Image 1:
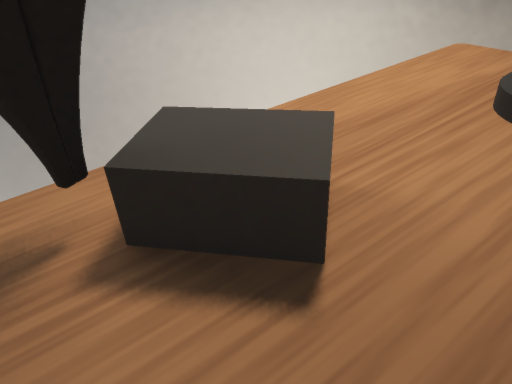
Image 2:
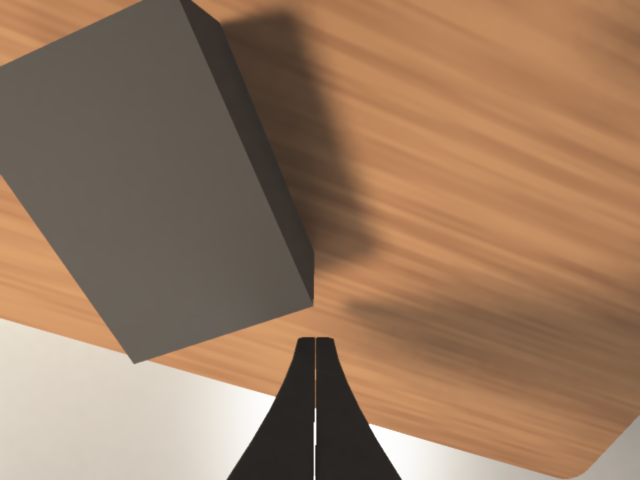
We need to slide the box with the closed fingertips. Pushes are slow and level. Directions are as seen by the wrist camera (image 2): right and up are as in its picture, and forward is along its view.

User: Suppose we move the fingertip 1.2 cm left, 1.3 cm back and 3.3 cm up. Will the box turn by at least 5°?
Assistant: Yes.
